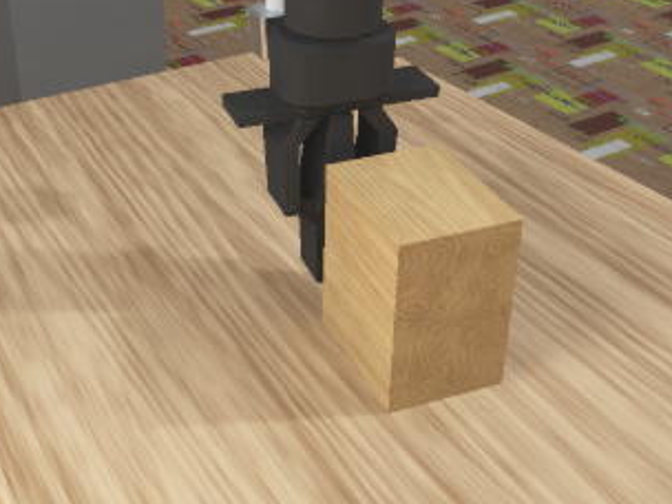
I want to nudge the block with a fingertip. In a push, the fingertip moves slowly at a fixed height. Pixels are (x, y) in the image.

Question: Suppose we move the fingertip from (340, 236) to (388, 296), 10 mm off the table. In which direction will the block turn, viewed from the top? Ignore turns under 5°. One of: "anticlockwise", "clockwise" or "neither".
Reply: neither
